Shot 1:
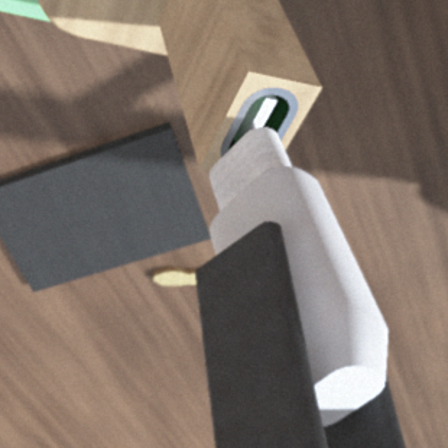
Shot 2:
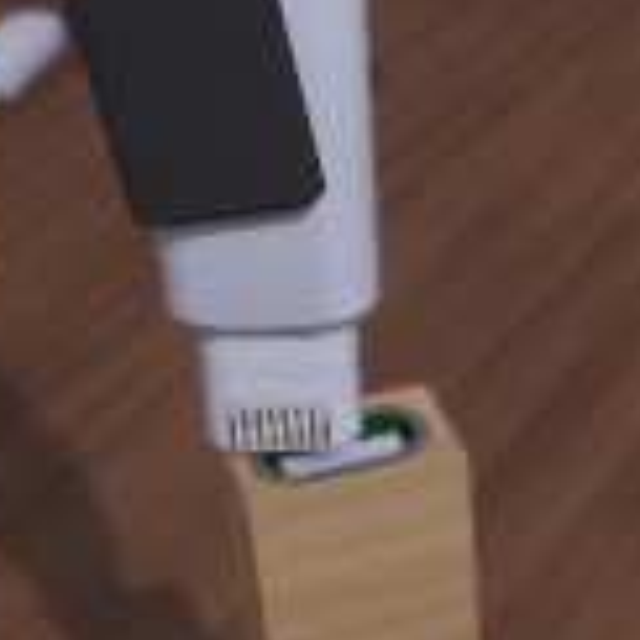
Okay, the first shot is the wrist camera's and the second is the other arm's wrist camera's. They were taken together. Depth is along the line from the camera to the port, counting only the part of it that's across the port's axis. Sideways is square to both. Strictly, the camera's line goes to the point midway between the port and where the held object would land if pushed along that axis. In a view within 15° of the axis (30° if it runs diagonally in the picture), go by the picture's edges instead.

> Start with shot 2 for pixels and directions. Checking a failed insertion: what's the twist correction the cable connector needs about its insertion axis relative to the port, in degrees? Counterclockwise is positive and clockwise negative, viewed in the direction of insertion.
20°
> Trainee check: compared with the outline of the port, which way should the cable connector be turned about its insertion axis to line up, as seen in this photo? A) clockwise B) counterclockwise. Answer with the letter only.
B
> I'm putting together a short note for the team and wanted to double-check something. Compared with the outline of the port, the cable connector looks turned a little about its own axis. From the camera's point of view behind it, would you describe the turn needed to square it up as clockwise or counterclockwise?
Counterclockwise
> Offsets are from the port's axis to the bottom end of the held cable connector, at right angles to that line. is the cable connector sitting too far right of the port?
no
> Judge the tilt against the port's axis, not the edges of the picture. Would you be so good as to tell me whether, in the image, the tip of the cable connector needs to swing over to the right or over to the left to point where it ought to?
It needs to swing 2° over to the right.
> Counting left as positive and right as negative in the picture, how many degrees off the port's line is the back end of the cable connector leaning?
-2°
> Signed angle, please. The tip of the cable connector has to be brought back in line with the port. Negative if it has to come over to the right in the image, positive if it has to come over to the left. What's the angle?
-2°
